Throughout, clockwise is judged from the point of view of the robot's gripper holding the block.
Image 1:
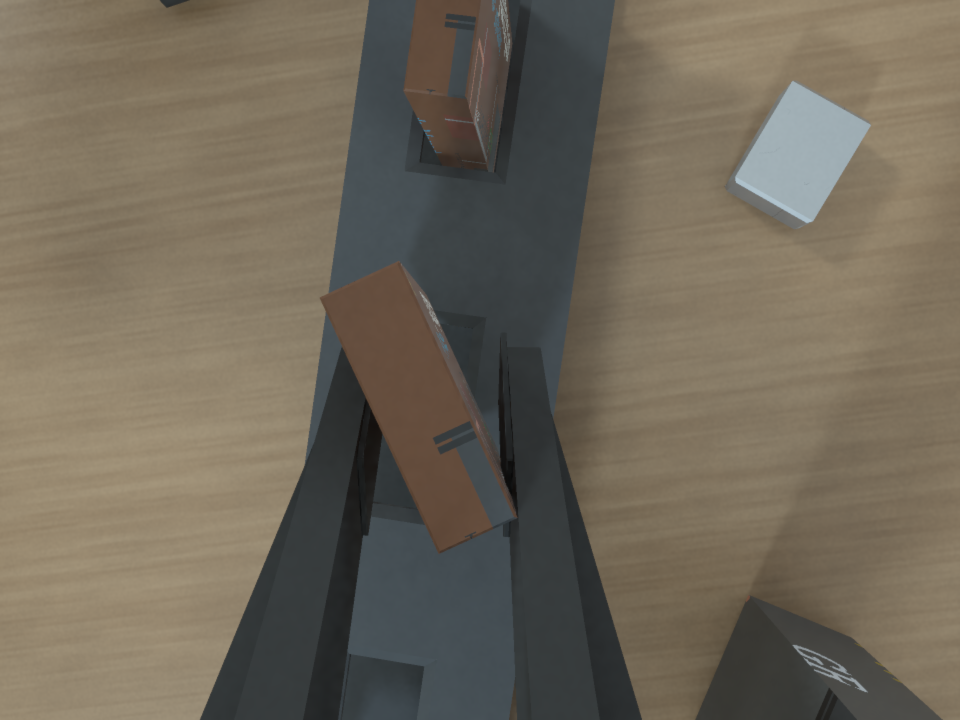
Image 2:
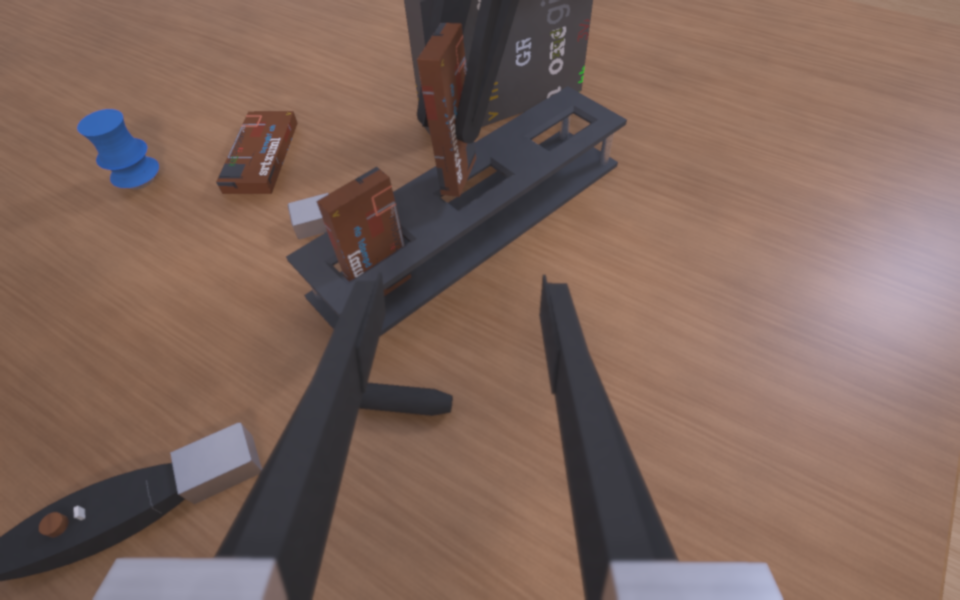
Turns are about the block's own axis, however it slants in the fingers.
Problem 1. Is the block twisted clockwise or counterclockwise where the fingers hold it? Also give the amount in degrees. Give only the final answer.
counterclockwise, 25°
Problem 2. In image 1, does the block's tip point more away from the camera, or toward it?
away
